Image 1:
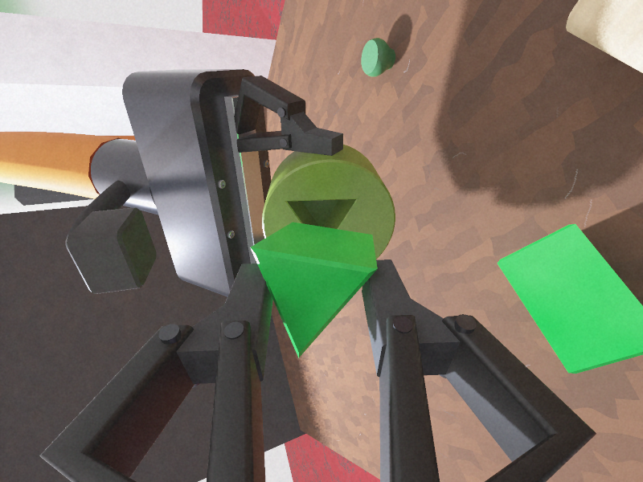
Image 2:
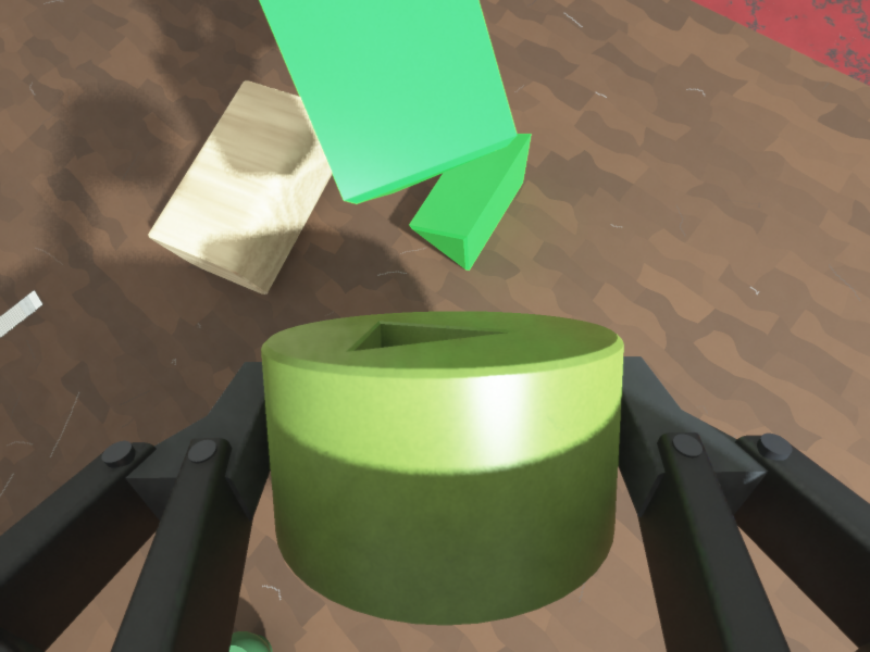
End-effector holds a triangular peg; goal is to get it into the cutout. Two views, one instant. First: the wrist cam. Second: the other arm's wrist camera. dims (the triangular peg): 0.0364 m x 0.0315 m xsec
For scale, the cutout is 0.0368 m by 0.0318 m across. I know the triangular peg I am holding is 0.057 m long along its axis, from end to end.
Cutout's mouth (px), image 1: (322, 218)
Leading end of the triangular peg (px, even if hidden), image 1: (328, 250)
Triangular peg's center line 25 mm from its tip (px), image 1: (321, 264)
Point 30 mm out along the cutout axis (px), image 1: (324, 247)
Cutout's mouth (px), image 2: (418, 332)
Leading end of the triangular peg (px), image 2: (419, 181)
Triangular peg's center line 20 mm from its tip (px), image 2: (381, 77)
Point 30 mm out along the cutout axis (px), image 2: (415, 185)
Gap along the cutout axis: 31.1 mm
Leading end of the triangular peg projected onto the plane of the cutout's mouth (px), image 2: (422, 331)
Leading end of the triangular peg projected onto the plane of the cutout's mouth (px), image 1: (325, 219)
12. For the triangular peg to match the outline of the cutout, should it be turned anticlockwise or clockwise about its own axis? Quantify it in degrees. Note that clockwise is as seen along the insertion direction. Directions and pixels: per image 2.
Anticlockwise, 8°
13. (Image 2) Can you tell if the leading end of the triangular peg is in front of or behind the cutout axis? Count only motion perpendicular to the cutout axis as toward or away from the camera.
Behind
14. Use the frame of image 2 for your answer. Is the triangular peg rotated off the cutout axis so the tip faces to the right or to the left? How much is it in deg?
Right, 20°
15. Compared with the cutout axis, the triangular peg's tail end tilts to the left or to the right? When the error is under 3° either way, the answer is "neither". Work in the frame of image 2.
Left
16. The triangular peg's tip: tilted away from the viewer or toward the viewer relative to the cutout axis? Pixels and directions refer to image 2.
Away
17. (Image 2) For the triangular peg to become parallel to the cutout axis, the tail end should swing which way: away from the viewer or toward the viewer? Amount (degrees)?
Away, 9°
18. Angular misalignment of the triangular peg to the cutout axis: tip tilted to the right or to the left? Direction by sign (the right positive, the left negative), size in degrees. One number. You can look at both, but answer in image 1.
8
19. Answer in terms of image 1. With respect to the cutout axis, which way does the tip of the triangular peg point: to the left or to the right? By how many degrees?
Right, 8°
